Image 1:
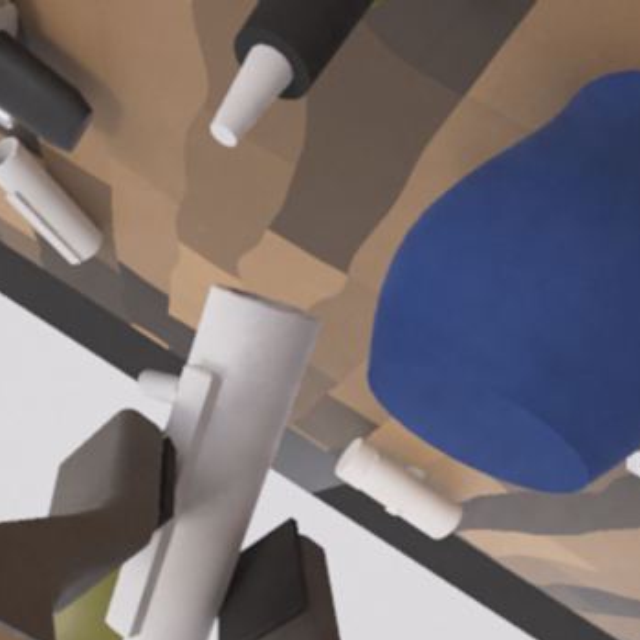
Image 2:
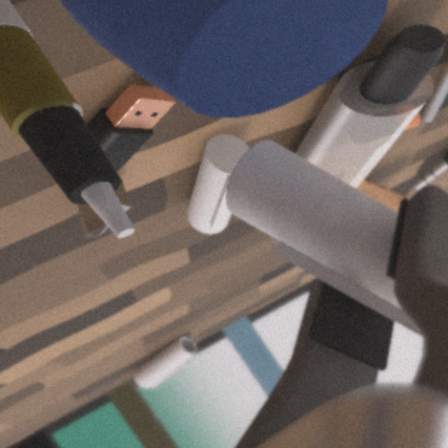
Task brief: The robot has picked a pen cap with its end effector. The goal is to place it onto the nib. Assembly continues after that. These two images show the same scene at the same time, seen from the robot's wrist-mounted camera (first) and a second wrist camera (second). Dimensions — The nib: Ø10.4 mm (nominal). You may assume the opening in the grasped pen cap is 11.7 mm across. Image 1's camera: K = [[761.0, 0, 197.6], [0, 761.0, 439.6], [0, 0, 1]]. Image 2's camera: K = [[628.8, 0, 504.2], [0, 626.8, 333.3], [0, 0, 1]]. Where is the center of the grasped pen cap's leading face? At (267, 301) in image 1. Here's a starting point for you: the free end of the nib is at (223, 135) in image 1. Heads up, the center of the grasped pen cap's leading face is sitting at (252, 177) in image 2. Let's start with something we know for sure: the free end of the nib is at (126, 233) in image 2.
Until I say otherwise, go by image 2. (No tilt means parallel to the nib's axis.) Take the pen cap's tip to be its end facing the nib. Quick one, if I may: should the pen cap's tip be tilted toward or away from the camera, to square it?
Toward
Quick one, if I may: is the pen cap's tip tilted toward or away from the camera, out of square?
Away
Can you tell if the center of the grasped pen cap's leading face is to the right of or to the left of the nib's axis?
Right
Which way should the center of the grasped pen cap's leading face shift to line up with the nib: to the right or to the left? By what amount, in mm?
Left, 23.9 mm
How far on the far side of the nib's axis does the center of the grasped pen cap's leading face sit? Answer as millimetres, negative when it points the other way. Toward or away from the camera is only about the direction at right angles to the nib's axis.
-9.0
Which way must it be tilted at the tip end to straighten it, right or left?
right
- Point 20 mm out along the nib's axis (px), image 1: (116, 289)
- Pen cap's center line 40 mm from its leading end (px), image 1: (179, 566)
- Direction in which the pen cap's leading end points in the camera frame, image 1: [0.30, -0.92, -0.26]
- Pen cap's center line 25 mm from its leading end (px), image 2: (371, 244)
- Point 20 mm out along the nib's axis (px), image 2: (188, 323)
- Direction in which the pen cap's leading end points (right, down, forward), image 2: [-0.87, -0.49, 0.00]
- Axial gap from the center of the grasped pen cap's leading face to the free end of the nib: 4.6 mm
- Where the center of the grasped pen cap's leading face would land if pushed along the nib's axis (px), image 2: (237, 156)
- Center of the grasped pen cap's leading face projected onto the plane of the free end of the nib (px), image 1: (285, 273)
